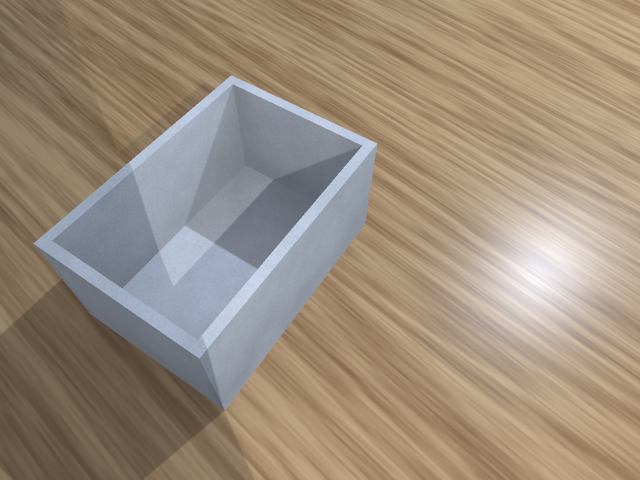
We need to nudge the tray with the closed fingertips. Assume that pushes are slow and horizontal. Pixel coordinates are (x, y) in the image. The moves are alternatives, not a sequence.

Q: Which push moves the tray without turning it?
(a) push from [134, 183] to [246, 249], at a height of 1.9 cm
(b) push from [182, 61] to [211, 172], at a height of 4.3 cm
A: (a)

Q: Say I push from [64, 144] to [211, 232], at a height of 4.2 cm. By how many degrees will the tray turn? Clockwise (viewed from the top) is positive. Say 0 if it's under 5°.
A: -31
